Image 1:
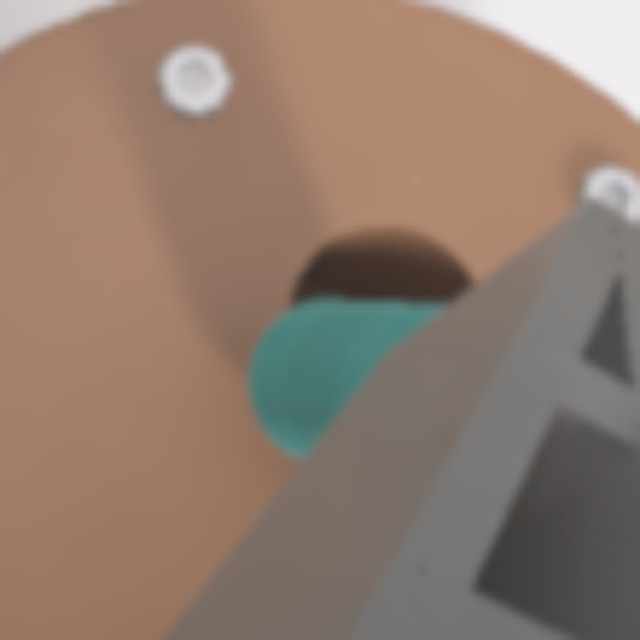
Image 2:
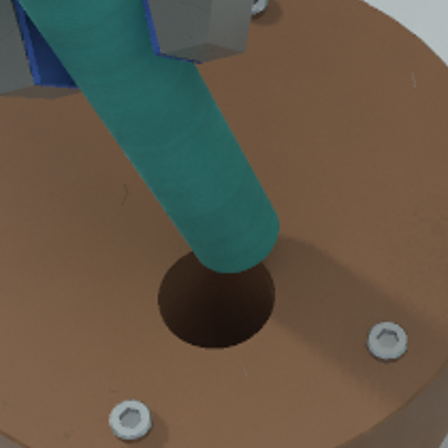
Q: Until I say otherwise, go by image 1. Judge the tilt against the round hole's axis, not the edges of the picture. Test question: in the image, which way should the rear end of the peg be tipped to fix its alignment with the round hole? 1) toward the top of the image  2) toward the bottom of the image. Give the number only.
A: 1
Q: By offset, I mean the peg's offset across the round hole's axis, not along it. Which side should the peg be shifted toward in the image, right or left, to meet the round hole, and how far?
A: Right, 6.0 mm
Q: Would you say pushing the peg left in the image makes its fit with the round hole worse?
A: Yes
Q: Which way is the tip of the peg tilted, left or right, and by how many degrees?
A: Left, 12.3 degrees
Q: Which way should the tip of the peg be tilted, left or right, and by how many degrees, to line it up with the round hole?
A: Right, 12.3 degrees
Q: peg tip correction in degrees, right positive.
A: 12.3
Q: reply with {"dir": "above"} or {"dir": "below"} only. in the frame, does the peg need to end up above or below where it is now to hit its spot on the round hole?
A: {"dir": "above"}
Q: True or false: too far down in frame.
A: True
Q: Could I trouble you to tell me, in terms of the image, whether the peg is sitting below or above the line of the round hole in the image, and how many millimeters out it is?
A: Below, 4.7 mm
